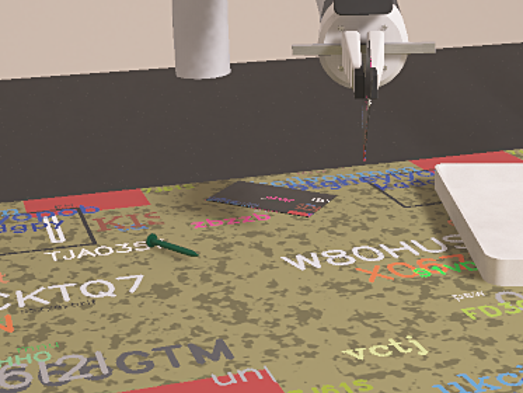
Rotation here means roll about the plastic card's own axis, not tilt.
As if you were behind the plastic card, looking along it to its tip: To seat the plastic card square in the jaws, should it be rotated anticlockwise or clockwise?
clockwise
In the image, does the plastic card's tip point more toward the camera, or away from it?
toward
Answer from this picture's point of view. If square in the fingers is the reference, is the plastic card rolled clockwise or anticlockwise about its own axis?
clockwise
